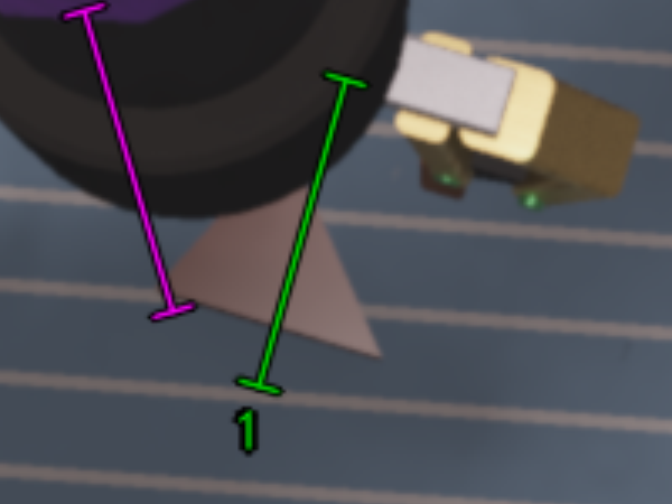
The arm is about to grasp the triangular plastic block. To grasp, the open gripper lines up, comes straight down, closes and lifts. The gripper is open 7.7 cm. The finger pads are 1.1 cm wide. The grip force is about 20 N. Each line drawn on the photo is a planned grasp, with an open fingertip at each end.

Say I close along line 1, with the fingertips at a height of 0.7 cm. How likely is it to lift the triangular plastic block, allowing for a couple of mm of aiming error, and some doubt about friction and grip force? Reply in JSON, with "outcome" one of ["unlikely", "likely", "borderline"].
{"outcome": "likely"}
